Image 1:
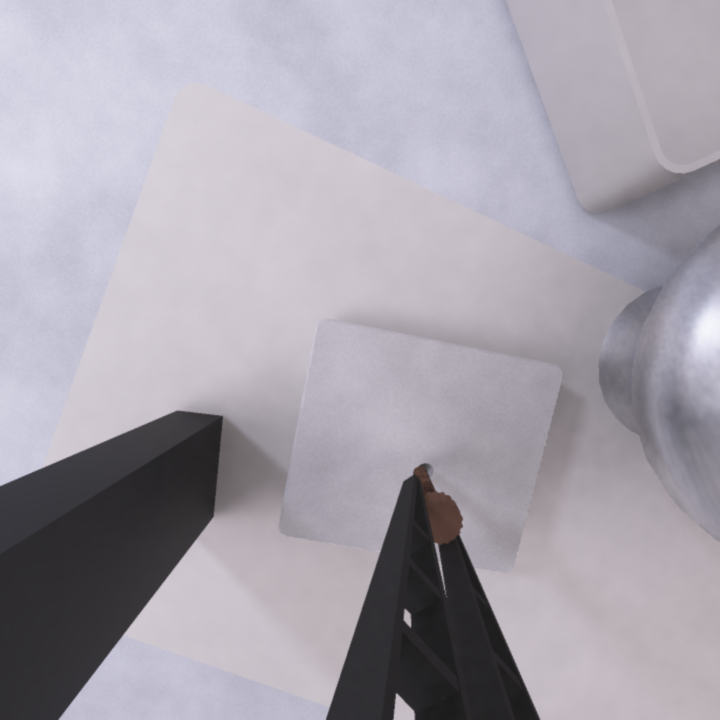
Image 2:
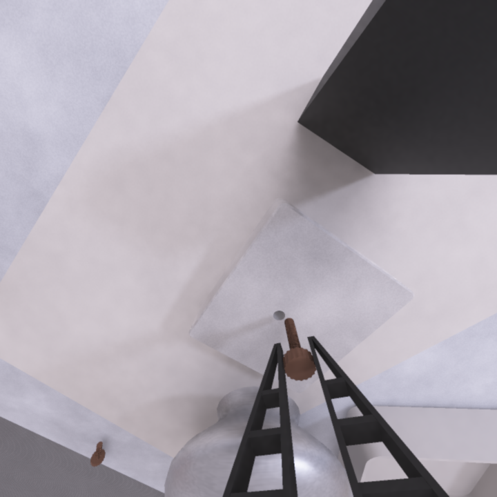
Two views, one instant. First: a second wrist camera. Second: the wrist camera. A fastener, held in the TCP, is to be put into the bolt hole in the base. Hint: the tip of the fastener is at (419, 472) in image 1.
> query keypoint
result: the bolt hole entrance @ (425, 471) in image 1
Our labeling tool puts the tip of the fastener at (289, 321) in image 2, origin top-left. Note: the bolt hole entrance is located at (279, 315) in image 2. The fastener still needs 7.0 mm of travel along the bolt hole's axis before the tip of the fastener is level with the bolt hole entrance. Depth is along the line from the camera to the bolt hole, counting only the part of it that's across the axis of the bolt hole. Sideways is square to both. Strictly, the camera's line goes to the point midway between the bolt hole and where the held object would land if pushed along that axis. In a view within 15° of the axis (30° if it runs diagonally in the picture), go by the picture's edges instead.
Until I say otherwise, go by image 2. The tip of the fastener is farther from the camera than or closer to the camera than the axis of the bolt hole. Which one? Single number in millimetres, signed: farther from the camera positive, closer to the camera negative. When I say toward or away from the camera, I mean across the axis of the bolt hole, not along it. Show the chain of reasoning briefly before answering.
Image 2: tip at (289, 321), bolt hole at (279, 315)
Image 1: tip at (419, 472), bolt hole at (425, 471)
Let g be the gap along the axis, d the offset away from image 2's camera, and s the offset to the right in image 2
s ≈ 4.6 mm
In image 2 it looks 3.3 mm out along the axis: 0.64 g + 0.77 d - 0.02 s = 3.3
In image 1 it looks -1.8 mm across the axis (right is positive): 1.0 d - 0.09 s = -1.8
Solving: g = 7.0 mm, d = -1.4 mm
So: -1.4
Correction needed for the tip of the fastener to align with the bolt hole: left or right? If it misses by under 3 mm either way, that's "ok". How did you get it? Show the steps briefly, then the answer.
Tip at (289, 321), bolt hole at (279, 315)
Gap along the axis ≈ 7.0 mm
Pushed straight in, it lands at (287, 312)
Its miss has a component of 8.5 px right
Scale that way ≈ 1.87 px/mm
Offset = 8.5 / 1.87 = 4.5 mm
So: left
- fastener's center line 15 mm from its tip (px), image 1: (429, 496)
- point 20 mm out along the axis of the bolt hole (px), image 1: (441, 502)
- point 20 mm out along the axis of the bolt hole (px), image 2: (283, 345)
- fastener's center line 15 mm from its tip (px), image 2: (294, 344)
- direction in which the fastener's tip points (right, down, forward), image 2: [0.04, -0.32, 0.95]
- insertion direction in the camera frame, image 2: [0.05, -0.35, 0.93]
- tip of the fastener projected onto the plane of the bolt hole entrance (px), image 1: (415, 463)
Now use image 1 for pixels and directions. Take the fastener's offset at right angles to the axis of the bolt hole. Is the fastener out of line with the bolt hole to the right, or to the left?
left
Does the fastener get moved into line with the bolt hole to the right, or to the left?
right
